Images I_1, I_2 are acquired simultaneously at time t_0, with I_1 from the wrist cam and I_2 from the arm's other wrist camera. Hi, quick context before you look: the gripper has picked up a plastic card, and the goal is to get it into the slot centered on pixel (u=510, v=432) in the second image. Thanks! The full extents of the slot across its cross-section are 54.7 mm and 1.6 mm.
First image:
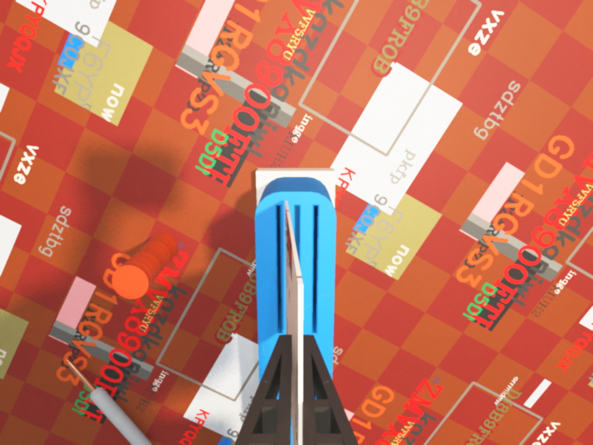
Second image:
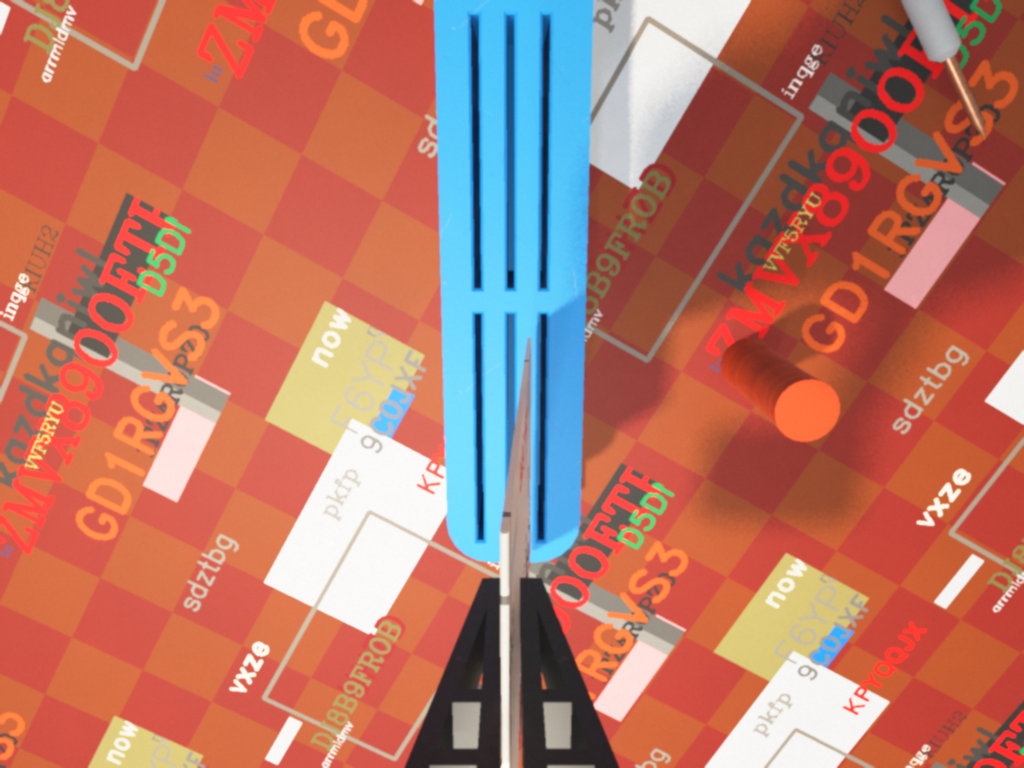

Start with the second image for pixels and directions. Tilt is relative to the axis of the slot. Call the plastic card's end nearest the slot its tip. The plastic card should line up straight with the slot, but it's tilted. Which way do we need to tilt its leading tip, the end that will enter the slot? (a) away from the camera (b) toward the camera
a

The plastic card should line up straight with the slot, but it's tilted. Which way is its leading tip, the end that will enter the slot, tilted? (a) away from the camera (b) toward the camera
b

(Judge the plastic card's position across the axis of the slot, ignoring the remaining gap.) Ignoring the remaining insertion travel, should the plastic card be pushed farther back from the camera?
No.

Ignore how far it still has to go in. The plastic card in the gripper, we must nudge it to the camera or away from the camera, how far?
To the camera, 3.6 mm.

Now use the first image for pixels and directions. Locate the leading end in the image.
[286, 269]

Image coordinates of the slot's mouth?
[297, 272]

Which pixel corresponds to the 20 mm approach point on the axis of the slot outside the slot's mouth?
[297, 293]

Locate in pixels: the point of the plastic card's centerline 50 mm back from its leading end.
[292, 329]

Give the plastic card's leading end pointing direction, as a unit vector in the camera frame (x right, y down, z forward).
[-0.05, -0.23, 0.97]

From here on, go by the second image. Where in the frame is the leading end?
[528, 454]

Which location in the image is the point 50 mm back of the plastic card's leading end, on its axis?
[519, 575]

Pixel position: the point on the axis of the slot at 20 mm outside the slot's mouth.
[510, 464]

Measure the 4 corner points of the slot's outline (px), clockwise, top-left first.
[507, 317], [514, 317], [514, 538], [507, 538]

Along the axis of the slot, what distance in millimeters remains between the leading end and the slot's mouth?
5.5 mm

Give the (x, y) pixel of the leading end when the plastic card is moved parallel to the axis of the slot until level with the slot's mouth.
[528, 446]

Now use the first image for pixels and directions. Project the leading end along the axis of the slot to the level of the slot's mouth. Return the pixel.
[287, 264]

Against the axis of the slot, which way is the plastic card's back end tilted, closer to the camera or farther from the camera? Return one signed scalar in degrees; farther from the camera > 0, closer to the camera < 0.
-2
